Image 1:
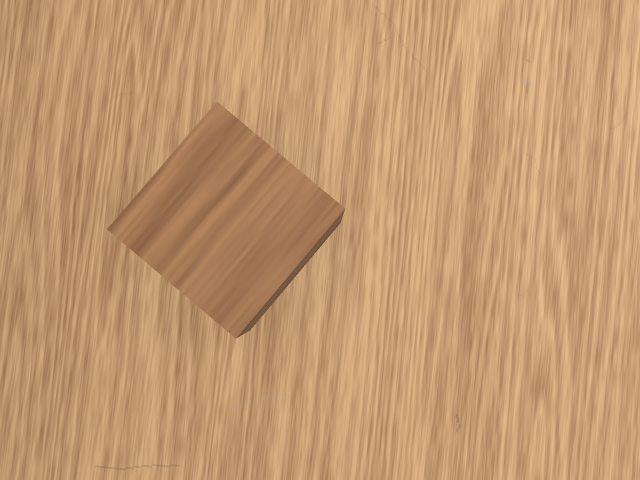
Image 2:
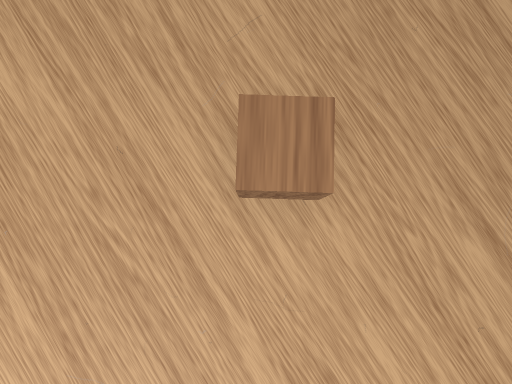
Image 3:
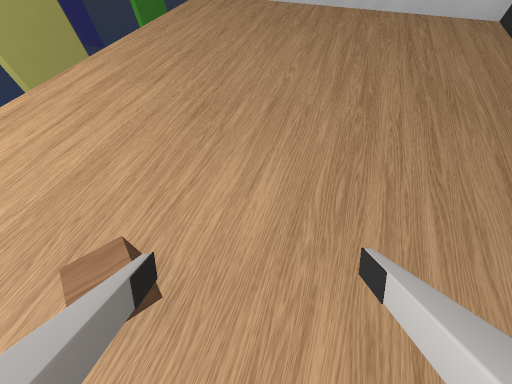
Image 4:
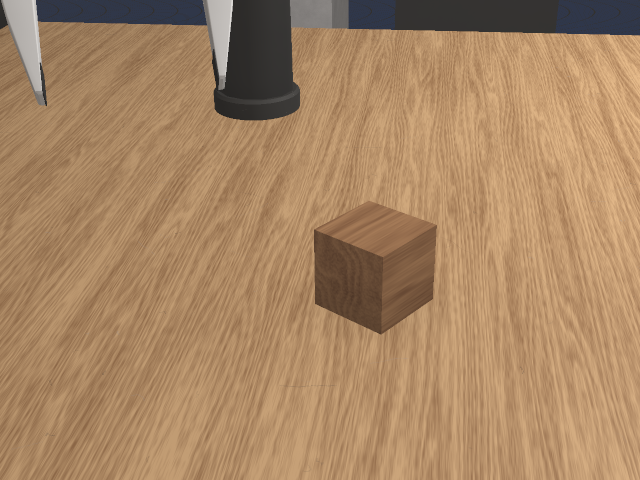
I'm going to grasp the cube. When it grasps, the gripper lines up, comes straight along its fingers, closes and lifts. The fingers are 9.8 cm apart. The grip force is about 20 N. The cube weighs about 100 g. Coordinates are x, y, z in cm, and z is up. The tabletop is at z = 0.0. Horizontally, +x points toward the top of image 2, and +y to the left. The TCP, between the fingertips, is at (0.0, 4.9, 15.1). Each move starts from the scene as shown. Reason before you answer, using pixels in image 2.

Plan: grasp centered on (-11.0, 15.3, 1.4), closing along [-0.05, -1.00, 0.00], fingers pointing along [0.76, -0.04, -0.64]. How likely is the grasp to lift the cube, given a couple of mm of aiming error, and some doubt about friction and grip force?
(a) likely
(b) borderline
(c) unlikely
Open fingertips: (206, 168) and (351, 175)
Their height above the table: 1.4 cm
Way in: clear.
The fingers overlap it by 2.9 cm from their tips.
Width at the pads: 5.5 cm
Once gripped, the pads press on it head-on.
Weight: about 100 g
Center of mass: (282, 152)
The pads can hold that.
Answer: a

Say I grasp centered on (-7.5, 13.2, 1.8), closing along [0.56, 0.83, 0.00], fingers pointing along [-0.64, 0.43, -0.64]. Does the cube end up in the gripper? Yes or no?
Open fingertips: (249, 79) and (371, 159)
Their height above the table: 1.8 cm
Way in: clear.
The fingers overlap it by 1.5 cm from their tips.
They meet a corner or a slope.
That's too steep for friction to hold.
Answer: No
